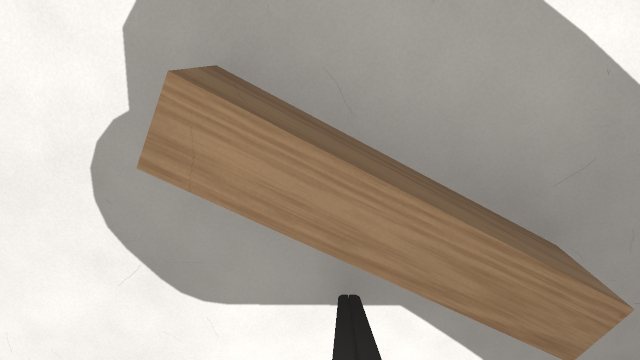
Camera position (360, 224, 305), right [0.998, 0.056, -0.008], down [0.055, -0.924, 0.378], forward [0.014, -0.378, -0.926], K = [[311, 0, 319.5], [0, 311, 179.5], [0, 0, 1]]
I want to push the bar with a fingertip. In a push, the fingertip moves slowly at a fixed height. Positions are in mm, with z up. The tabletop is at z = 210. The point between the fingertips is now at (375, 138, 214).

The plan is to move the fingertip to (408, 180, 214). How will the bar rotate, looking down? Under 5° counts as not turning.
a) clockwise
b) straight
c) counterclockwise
c

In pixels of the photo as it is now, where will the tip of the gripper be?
(461, 207)

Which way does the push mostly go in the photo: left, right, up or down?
right
